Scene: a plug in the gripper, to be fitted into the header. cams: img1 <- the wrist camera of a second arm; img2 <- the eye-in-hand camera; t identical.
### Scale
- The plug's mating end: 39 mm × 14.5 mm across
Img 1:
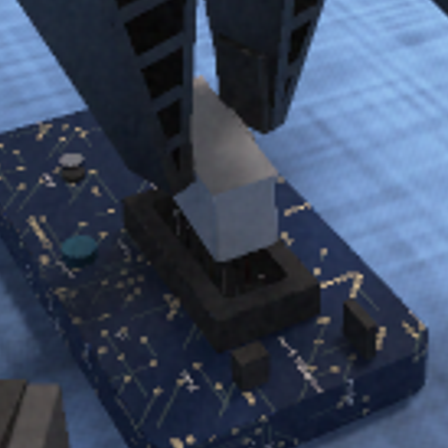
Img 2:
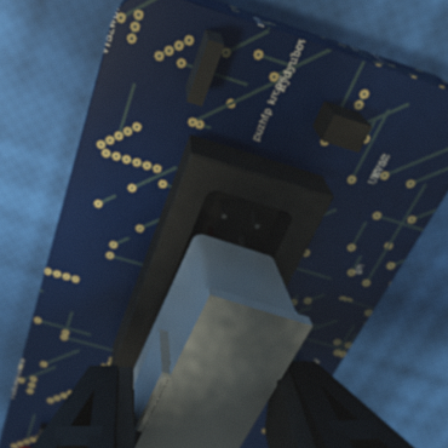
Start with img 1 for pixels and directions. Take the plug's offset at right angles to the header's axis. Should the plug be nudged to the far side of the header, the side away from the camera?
No
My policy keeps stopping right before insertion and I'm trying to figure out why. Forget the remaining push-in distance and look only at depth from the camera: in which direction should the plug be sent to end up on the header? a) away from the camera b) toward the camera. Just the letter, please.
b
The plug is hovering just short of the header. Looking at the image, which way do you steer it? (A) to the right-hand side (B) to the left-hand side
A
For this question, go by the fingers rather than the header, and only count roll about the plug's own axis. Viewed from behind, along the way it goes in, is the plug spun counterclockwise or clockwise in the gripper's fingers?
clockwise
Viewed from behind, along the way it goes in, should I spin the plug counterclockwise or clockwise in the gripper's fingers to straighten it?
counterclockwise
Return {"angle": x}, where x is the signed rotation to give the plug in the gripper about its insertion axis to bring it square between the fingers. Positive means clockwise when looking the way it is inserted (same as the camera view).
{"angle": -21}
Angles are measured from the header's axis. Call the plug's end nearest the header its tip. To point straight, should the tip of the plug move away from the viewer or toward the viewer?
toward
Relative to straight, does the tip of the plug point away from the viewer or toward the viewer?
away
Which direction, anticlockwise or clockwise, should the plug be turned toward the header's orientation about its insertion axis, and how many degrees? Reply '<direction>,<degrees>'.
anticlockwise,3
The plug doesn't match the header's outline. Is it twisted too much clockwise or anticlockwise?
clockwise
